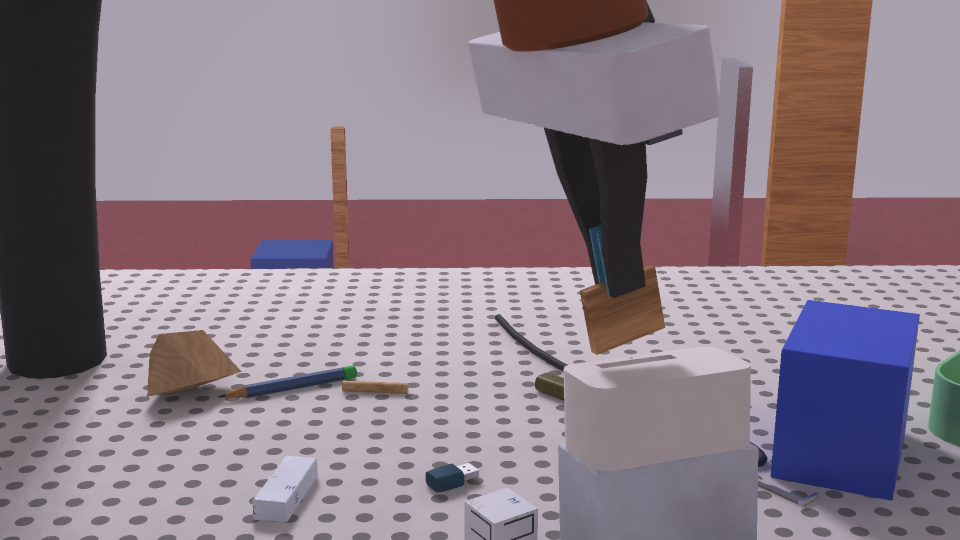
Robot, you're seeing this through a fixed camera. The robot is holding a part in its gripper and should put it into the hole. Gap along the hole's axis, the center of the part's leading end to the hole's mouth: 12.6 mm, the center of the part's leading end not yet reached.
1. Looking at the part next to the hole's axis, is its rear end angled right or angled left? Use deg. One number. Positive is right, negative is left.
-9
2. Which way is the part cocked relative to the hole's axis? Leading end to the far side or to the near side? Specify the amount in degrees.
9 deg to the far side
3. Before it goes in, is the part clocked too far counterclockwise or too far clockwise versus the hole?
counterclockwise
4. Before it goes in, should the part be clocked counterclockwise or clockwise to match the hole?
clockwise
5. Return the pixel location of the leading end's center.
[628, 339]
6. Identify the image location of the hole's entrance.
[636, 361]
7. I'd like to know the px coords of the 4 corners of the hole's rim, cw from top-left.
[595, 364], [670, 354], [677, 357], [602, 368]
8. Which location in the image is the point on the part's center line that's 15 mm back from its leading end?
[624, 314]
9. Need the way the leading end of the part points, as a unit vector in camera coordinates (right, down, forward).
[0.20, 0.92, 0.33]
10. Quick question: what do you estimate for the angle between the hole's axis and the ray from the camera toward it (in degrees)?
74
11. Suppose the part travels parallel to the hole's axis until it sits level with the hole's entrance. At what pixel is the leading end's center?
[628, 362]
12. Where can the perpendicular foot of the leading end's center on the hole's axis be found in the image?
[636, 338]
